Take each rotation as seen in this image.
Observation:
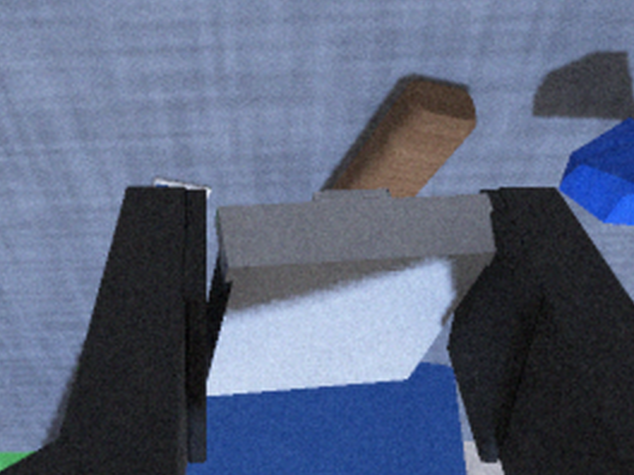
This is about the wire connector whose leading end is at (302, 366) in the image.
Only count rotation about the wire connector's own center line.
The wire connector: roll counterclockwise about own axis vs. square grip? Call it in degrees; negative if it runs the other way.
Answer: 8

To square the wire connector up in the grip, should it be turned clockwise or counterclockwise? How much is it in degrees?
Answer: 8° clockwise
